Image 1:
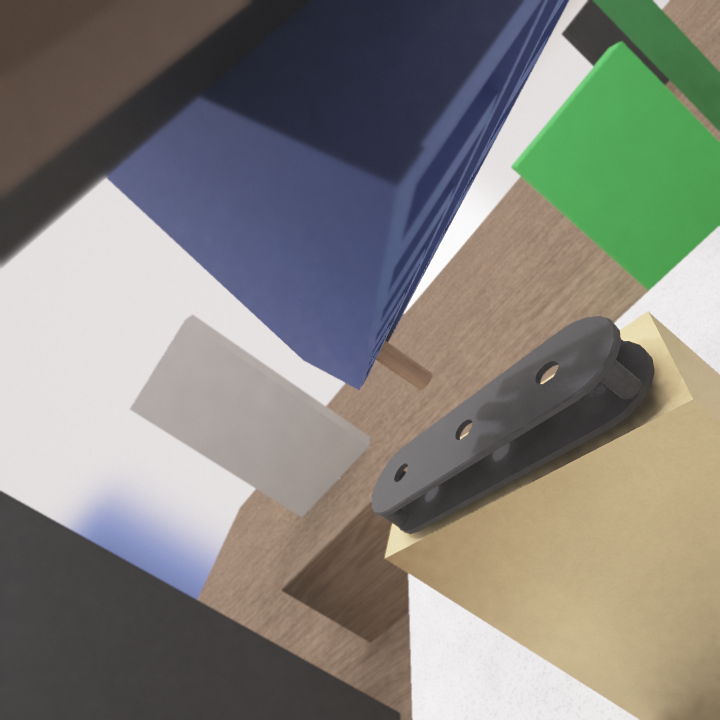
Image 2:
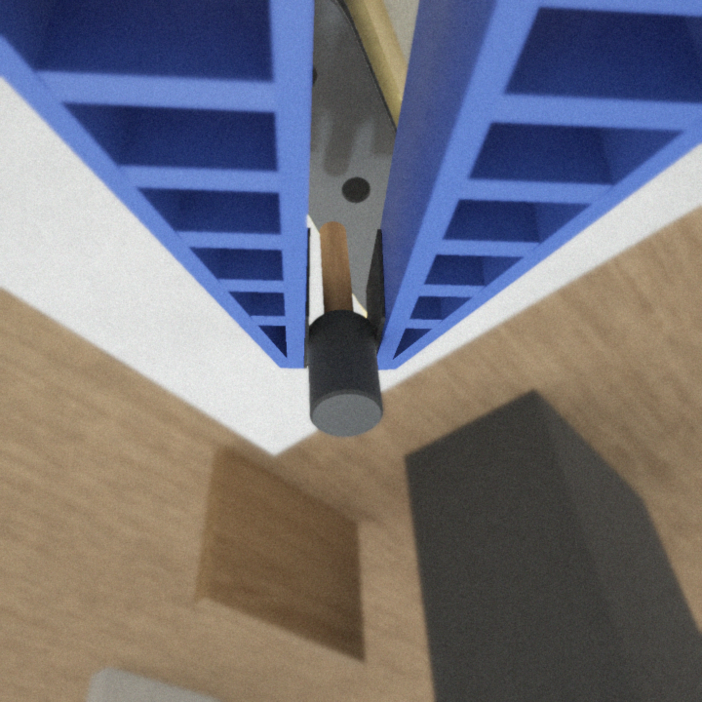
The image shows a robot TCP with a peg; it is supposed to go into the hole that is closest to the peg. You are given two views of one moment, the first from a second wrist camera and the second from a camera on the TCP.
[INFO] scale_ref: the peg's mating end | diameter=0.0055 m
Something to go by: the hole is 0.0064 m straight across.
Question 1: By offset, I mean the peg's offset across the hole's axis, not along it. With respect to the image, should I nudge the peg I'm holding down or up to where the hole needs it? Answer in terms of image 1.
down
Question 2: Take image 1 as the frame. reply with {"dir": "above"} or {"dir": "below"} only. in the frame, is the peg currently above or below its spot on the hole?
{"dir": "above"}
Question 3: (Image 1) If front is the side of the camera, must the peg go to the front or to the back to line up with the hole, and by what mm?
To the front, 3.6 mm.
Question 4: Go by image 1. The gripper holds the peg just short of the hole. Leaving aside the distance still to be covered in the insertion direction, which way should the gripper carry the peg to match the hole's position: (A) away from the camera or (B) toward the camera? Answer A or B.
B
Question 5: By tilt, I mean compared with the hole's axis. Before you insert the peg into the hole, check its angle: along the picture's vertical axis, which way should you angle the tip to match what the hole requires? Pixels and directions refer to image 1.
Down
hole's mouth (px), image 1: (463, 429)
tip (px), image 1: (426, 381)
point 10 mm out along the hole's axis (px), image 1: (434, 408)
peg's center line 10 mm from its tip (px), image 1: (395, 360)
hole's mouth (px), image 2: (356, 190)
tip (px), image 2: (332, 232)
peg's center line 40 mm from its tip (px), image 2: (343, 379)
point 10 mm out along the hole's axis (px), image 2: (358, 214)
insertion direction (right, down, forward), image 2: [-0.04, -0.70, 0.72]
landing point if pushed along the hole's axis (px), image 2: (331, 194)
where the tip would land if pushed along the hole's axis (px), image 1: (468, 413)
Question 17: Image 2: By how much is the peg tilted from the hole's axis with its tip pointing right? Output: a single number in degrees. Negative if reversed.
-1
